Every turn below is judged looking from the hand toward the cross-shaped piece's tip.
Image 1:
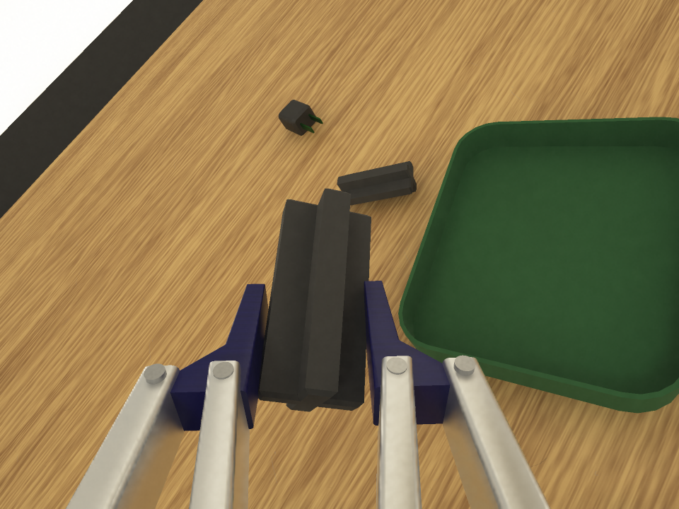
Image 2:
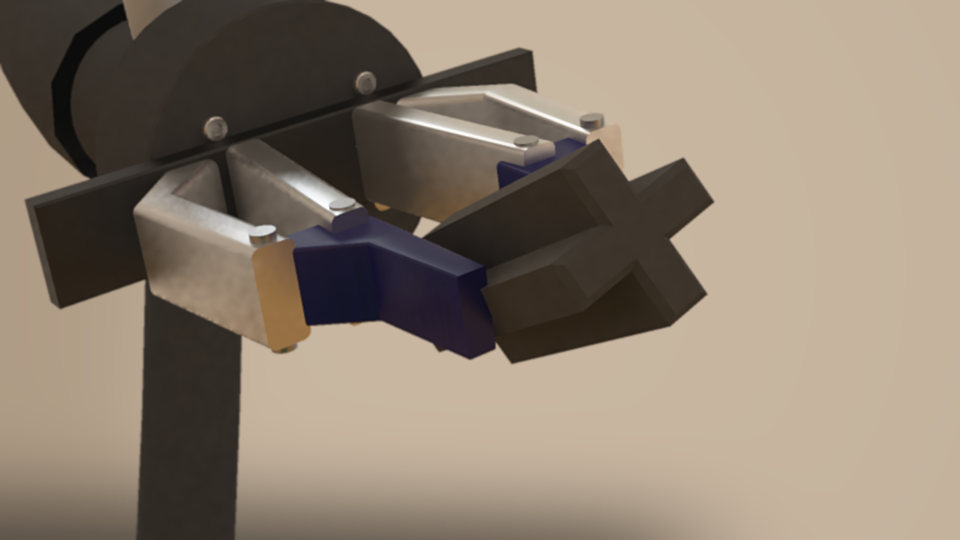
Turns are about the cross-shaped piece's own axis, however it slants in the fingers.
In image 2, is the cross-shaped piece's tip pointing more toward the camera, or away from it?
toward
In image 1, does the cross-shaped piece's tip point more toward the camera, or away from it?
away
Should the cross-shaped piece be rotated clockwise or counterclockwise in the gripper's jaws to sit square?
counterclockwise
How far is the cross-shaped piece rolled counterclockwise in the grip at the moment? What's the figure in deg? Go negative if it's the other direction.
-16
